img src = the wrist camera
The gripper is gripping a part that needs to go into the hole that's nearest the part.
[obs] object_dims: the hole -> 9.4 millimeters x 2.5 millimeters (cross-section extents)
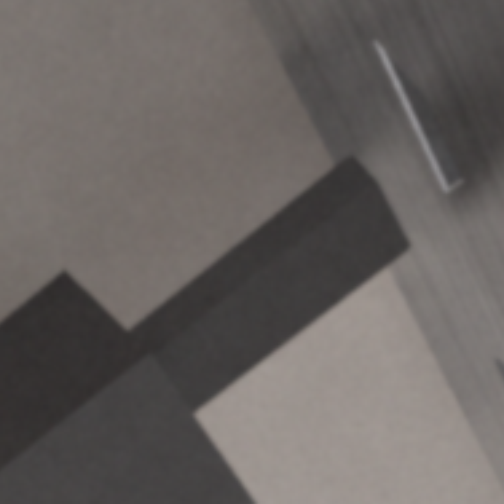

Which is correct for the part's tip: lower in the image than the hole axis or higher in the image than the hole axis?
lower
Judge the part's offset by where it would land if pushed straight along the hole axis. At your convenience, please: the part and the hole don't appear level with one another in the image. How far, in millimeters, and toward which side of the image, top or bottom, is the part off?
Toward the bottom, 2.1 mm
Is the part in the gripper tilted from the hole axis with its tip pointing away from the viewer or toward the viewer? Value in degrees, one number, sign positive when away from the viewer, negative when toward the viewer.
1
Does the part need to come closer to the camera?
Yes.
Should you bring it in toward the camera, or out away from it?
In toward the camera
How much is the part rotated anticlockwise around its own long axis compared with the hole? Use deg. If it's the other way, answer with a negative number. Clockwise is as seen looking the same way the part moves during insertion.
2
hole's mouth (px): (427, 128)
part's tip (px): (387, 209)
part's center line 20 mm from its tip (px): (82, 445)
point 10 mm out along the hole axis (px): (244, 265)
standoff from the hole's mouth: 0.15 cm
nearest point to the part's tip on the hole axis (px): (398, 150)
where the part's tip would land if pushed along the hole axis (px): (412, 190)
